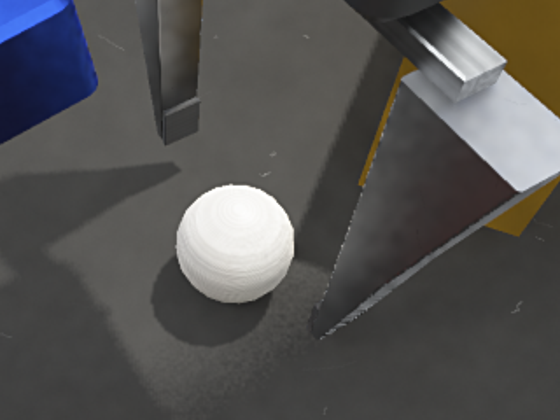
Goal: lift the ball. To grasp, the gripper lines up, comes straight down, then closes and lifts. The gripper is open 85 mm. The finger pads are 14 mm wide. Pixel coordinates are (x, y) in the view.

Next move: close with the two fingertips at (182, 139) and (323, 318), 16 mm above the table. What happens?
It's held firmly, and lifts cleanly.
